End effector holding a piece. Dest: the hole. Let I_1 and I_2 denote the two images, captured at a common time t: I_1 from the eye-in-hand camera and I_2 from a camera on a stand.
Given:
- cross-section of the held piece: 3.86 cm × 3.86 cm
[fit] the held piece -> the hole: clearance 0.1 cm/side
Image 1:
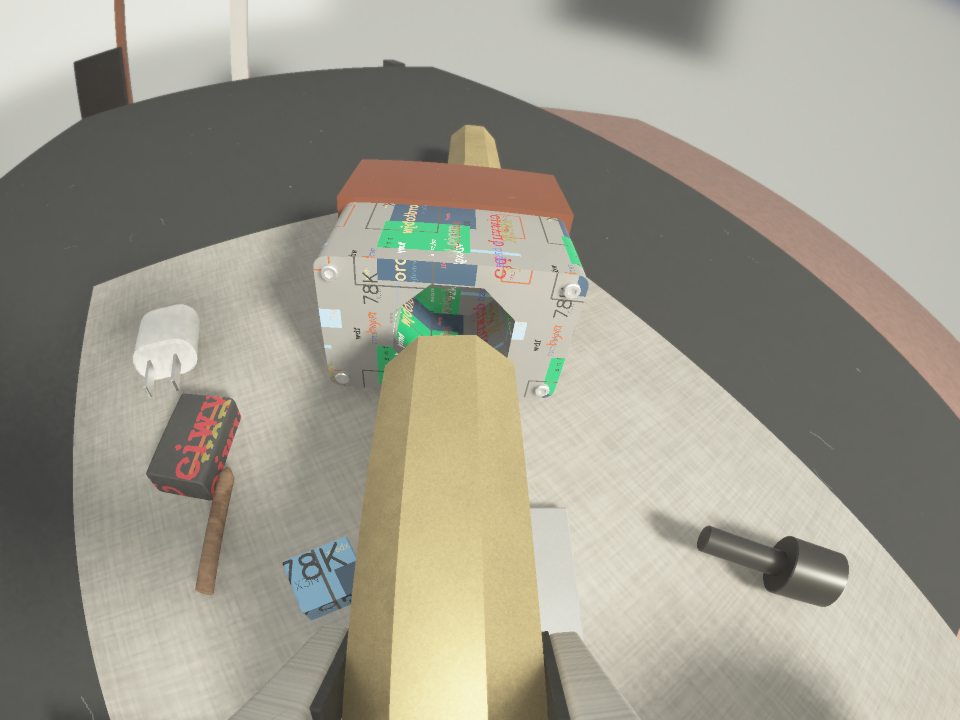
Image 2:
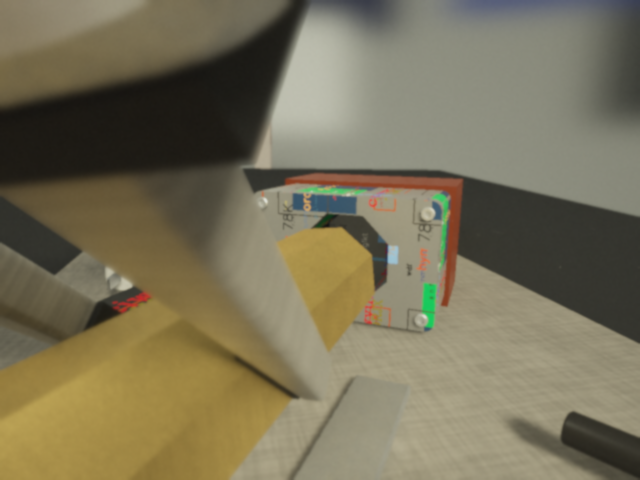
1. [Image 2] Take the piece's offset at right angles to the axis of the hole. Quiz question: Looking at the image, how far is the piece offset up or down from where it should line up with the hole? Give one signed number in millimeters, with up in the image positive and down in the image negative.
-1.5 mm
